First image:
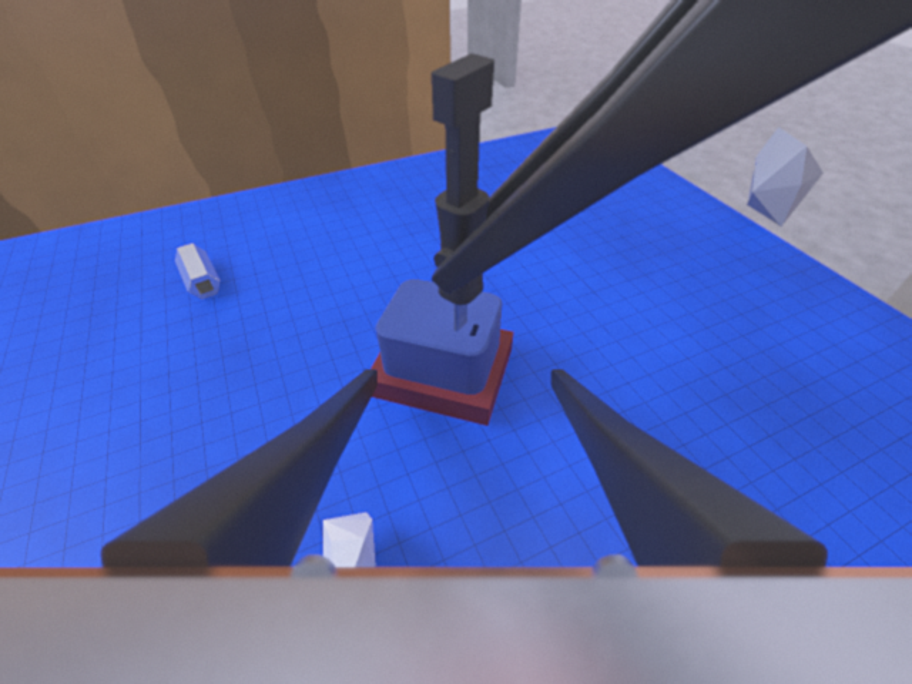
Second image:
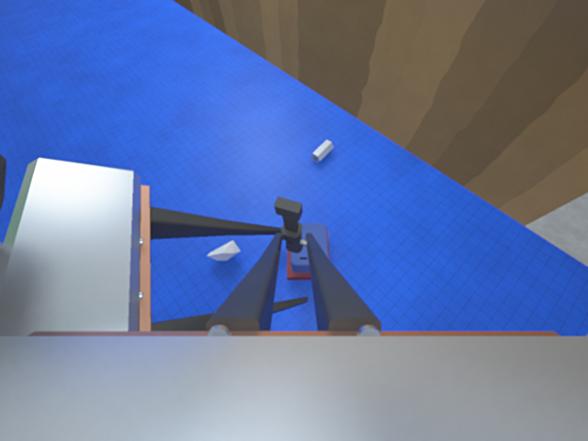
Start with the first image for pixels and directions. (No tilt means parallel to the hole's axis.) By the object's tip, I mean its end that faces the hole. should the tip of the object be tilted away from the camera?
no
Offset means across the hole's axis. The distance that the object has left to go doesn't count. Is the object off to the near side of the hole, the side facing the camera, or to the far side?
near
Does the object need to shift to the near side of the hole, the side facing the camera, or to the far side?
far
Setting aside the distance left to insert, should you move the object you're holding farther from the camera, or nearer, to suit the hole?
Farther
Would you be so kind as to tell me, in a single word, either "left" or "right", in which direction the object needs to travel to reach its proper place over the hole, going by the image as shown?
right
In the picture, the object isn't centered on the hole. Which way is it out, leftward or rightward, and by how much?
Leftward, 5 mm
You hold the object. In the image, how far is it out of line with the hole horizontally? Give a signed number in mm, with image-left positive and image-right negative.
+5 mm
